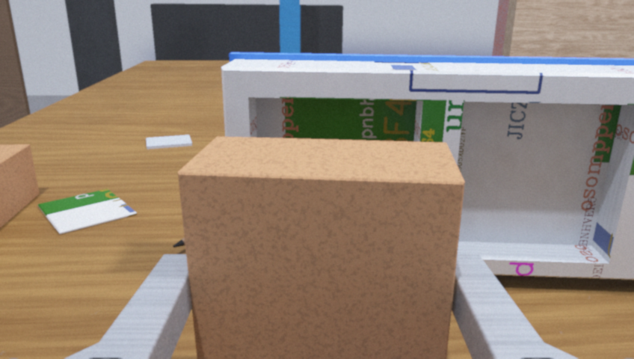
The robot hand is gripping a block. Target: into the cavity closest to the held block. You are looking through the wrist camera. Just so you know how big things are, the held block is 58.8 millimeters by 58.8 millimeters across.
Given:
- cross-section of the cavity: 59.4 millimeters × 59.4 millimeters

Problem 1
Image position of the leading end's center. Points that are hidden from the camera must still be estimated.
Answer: [328, 241]
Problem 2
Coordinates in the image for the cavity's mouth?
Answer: [333, 180]
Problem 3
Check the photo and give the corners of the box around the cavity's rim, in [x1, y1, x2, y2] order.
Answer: [248, 97, 422, 256]
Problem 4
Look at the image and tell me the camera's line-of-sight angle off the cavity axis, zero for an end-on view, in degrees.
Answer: 20°
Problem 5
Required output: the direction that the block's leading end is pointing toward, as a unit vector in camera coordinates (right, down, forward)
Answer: [0.10, -0.34, 0.93]
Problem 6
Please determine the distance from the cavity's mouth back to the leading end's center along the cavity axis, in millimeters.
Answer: 45.2 mm
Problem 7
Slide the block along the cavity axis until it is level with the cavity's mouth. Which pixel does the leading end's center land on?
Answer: [333, 184]
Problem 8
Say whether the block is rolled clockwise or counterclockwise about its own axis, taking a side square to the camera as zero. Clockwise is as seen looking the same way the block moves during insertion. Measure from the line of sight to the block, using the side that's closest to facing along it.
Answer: counterclockwise
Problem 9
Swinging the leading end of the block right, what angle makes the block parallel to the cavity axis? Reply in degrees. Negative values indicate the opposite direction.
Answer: -3
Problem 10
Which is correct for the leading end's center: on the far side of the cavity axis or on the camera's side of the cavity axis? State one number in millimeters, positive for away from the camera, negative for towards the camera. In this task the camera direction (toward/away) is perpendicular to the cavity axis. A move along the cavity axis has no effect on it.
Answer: 1.3
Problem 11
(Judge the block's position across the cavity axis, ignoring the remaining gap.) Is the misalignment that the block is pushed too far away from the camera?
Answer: Yes
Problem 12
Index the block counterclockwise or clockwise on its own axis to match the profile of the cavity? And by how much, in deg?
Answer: clockwise, 1°
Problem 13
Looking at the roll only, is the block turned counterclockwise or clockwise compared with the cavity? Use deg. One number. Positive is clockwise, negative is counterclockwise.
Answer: -1
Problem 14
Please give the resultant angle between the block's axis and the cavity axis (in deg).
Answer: 3°
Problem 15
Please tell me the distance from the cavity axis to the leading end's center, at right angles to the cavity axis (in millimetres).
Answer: 1.3 mm
